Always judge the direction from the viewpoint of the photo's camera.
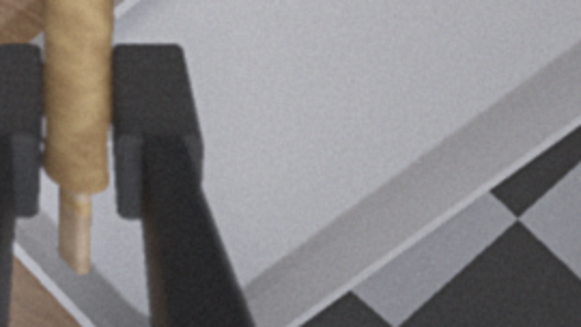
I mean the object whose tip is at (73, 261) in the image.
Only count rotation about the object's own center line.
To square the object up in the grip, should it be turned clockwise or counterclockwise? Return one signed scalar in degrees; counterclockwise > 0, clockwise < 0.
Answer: -32
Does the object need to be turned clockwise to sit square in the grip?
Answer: yes
